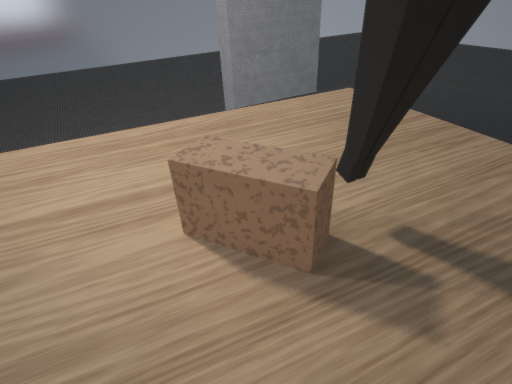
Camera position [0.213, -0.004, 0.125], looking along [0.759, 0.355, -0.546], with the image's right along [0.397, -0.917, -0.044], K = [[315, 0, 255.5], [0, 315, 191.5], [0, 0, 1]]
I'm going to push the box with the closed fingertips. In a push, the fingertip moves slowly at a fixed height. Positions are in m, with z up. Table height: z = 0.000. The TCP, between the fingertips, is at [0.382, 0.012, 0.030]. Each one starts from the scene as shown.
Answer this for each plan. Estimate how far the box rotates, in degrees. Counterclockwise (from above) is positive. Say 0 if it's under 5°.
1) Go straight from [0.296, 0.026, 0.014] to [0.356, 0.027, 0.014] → 39
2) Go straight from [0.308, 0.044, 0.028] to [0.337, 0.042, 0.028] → 22
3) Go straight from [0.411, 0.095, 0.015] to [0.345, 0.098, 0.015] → 38
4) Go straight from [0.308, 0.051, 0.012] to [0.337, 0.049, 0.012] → 22
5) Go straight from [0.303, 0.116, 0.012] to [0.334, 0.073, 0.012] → -15
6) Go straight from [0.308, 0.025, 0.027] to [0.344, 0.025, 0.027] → 27
